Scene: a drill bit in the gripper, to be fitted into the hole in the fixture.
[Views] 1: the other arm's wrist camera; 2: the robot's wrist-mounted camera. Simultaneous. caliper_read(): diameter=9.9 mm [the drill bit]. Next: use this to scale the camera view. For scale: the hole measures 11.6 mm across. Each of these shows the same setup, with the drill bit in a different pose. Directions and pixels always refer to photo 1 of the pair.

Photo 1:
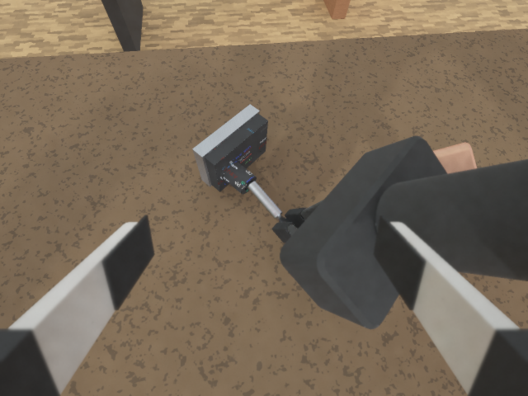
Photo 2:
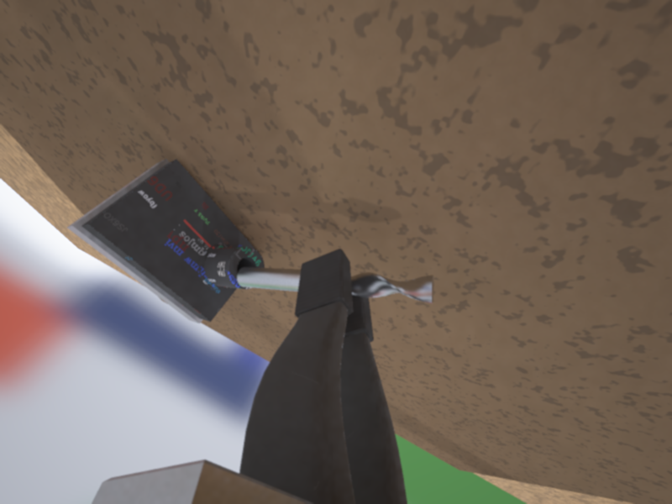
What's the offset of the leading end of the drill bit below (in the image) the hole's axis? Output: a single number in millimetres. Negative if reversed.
-2.2
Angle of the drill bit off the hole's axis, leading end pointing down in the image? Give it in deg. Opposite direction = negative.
-10
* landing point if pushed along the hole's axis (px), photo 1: (249, 182)
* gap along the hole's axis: 2.4 mm

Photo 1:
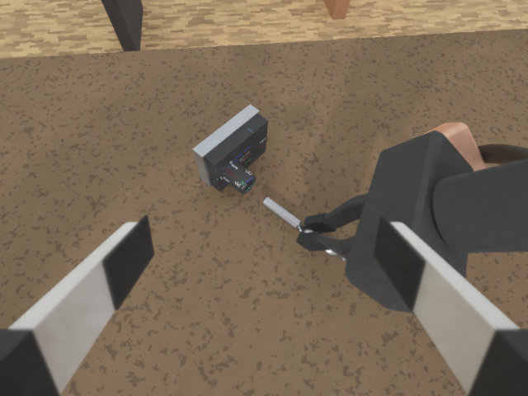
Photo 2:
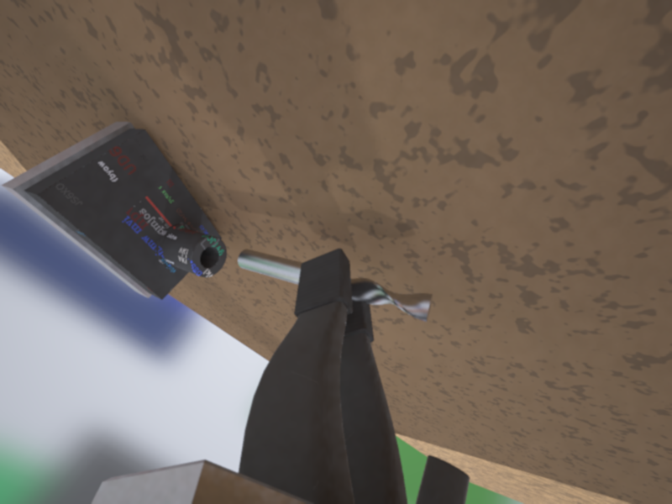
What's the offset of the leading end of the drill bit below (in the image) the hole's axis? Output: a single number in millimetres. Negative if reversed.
1.9
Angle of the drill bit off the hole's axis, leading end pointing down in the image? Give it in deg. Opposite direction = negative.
2
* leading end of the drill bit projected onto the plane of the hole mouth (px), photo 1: (249, 188)
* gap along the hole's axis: 20.1 mm

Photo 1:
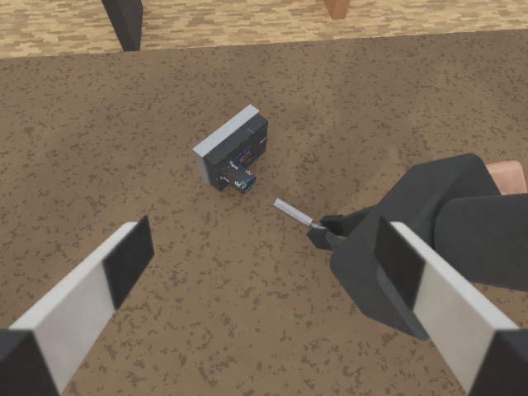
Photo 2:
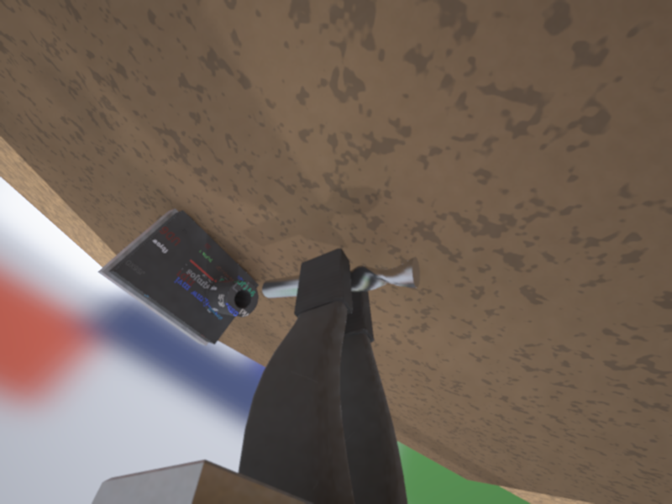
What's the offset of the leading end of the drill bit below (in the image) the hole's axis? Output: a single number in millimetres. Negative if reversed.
-3.2
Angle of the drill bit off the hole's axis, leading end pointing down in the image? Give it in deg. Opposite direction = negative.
7
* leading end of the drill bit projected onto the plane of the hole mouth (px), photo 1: (252, 184)
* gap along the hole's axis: 28.6 mm
